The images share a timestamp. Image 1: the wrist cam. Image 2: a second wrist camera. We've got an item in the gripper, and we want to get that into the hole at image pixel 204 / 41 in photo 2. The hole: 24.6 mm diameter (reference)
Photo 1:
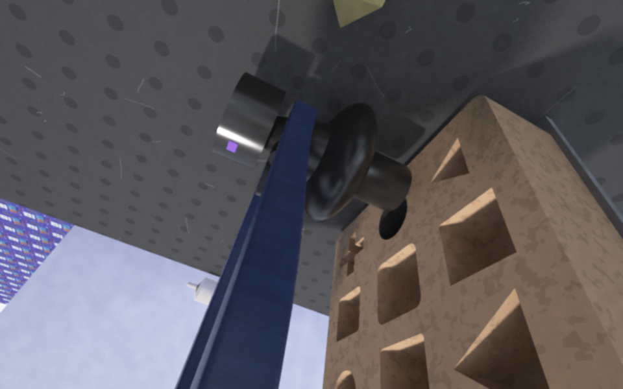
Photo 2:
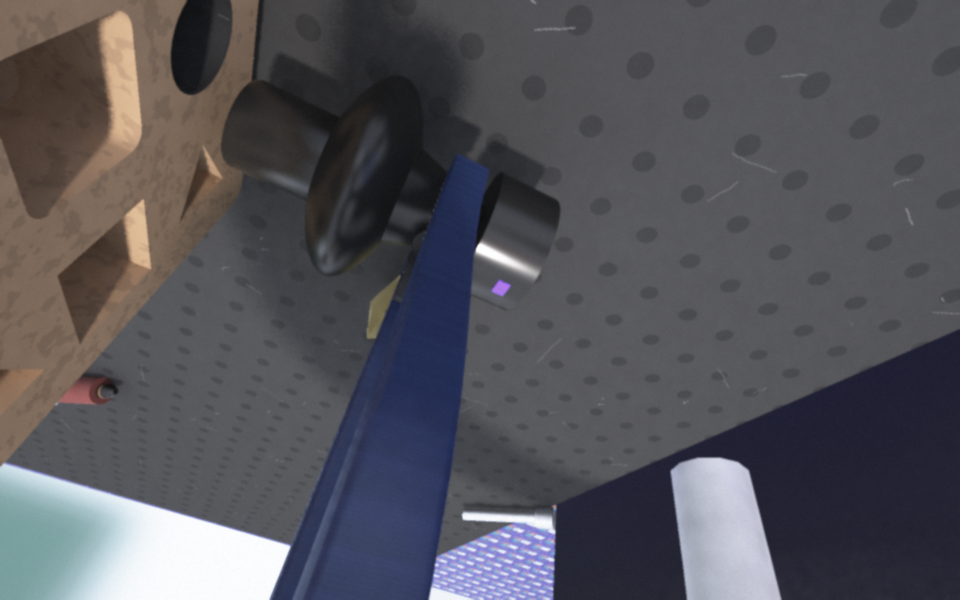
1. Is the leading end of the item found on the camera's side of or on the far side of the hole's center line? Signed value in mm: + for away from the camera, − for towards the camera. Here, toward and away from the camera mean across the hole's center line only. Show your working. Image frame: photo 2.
Photo 2: tip at [244, 123], hole at [204, 41]
Photo 1: tip at [396, 189], hole at [392, 217]
Let g be the gap along the axis, d the offset away from photo 2's camera, and s the offset downward in photo 2
s ≈ 13.7 mm
In photo 2 it looks 13.2 mm out along the axis: 0.91 g + 0.41 d - 0.02 s = 13.2
In photo 1 it looks -13.6 mm across the axis (down is positive): -0.98 d - 0.18 s = -13.6
Solving: g = 9.7 mm, d = 11.4 mm
Answer: 11.4

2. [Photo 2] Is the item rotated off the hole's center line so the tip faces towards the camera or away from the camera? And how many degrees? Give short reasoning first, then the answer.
If it were straight, the item would be seen about 71° from end-on
It's seen about 71° from end-on
Its rear end leans 71 - 71 = 0°
Answer: 0°

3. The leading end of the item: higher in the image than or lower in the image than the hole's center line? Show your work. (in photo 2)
Tip at [244, 123], hole at [204, 41]
Gap along the axis ≈ 9.8 mm
Pushed straight in, it lands at [205, 105]
Its miss has a component of 57.4 px down in the image
Scale that way ≈ 4.18 px/mm
Offset = 57.4 / 4.18 = 13.7 mm
Answer: lower
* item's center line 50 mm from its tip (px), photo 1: [304, 147]
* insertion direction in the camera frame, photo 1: [0.90, 0.38, 0.23]
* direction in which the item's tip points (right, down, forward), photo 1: [0.90, 0.38, 0.23]
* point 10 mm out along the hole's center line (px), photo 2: [248, 62]
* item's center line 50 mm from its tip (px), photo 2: [420, 204]
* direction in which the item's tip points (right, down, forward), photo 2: [-0.89, -0.39, -0.23]
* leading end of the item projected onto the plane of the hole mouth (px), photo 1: [413, 196]
